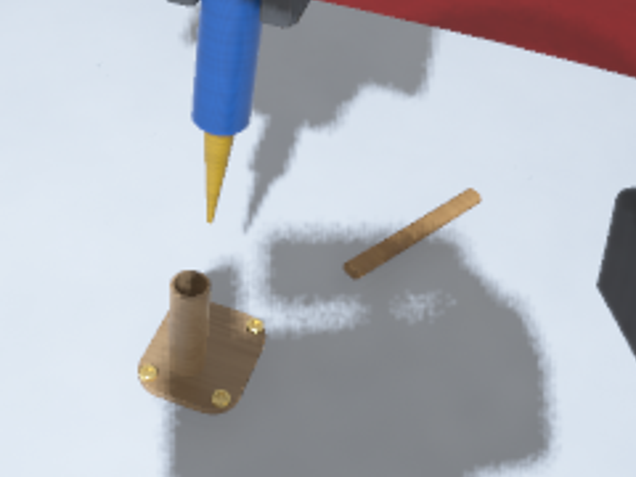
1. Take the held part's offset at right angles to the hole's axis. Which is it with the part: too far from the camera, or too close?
Too far from the camera, 2.1 mm.
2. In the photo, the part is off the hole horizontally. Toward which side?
The right side
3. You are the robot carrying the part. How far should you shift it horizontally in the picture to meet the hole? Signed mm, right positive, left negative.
-4.8 mm
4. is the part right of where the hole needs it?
yes
